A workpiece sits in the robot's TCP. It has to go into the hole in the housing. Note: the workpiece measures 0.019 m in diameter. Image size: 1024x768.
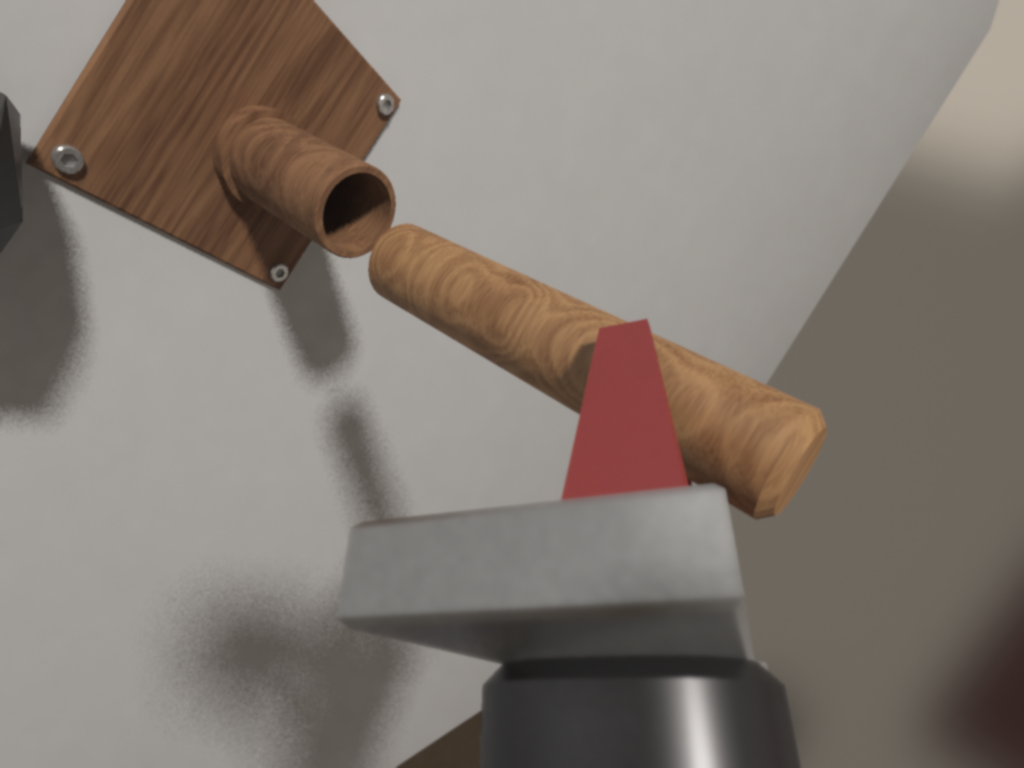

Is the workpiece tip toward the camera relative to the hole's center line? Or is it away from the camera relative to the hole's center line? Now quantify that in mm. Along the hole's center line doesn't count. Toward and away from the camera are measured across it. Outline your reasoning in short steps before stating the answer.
Tip at (396, 260), hole at (358, 213)
Gap along the axis ≈ 17.0 mm
Pushed straight in, it lands at (355, 234)
Its miss has a component of 7.4 px away from the camera
Scale that way ≈ 3.16 px/mm
Offset = 7.4 / 3.16 = 2.3 mm
So: 2.3 mm away

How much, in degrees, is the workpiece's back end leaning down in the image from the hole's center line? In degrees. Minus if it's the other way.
-3

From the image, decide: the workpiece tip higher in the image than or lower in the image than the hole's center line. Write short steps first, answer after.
Tip at (396, 260), hole at (358, 213)
Gap along the axis ≈ 17.0 mm
Pushed straight in, it lands at (355, 234)
Its miss has a component of 19.7 px down in the image
Scale that way ≈ 3.95 px/mm
Offset = 19.7 / 3.95 = 5.0 mm
So: Lower

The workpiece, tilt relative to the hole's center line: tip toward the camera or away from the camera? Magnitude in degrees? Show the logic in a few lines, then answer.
Tip at (396, 260)
50 mm back along its center line: (550, 340)
If it were straight, that would be at (553, 356)
The difference has a component of 9.1 px toward the camera
At about 2.34 px/mm, that's 9.1 / 2.34 = 3.9 mm
Its back end leans asin(3.9 / 50) = 4° that way, so its tip points away from the camera
So: 4° away
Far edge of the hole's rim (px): (384, 229)
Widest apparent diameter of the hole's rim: 82 px
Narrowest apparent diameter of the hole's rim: 65 px
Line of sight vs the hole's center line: 40°
